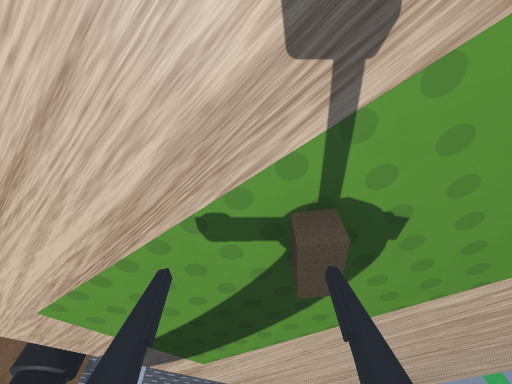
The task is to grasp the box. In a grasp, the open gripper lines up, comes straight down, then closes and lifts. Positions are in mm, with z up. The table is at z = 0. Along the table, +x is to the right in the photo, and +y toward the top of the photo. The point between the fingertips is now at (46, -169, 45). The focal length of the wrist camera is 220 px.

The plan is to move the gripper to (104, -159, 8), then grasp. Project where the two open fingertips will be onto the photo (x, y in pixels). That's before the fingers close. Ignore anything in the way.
(264, 215) and (393, 214)

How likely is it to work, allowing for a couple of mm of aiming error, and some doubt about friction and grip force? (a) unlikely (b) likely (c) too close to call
c
